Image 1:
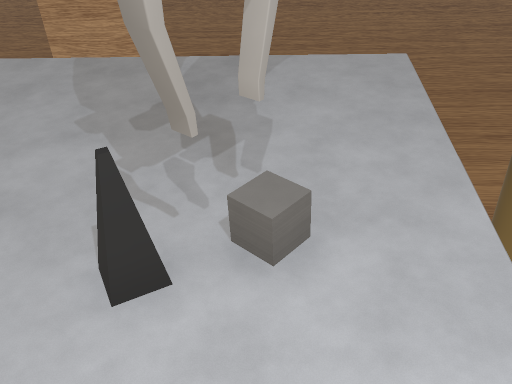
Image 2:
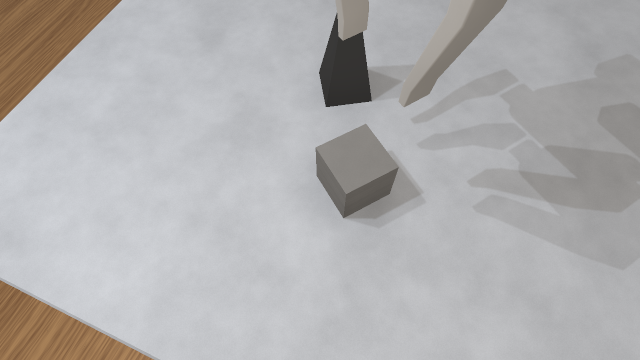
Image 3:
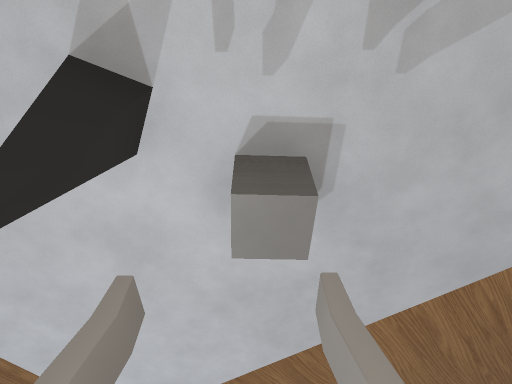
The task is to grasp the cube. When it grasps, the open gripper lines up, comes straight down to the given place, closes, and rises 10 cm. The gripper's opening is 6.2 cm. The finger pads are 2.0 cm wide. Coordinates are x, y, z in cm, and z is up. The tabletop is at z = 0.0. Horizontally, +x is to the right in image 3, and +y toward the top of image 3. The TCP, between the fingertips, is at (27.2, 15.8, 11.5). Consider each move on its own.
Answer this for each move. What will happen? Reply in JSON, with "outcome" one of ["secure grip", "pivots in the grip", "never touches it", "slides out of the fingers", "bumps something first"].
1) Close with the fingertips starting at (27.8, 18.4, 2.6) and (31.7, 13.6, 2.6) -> {"outcome": "bumps something first"}
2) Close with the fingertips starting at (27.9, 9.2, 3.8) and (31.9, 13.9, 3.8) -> {"outcome": "bumps something first"}
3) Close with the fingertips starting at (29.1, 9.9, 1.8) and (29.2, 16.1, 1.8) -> {"outcome": "secure grip"}
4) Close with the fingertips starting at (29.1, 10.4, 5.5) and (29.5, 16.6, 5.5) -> {"outcome": "never touches it"}
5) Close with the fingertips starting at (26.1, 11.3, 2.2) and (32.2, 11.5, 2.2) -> {"outcome": "secure grip"}
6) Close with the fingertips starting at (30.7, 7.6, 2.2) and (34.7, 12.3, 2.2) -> {"outcome": "never touches it"}
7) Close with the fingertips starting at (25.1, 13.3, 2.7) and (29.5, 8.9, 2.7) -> {"outcome": "slides out of the fingers"}
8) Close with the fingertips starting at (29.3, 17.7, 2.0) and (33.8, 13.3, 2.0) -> {"outcome": "slides out of the fingers"}
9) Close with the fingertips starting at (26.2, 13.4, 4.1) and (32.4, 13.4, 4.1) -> {"outcome": "secure grip"}
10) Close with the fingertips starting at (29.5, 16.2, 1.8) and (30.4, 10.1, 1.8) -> {"outcome": "secure grip"}
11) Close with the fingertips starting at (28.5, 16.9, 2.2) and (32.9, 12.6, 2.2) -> {"outcome": "slides out of the fingers"}
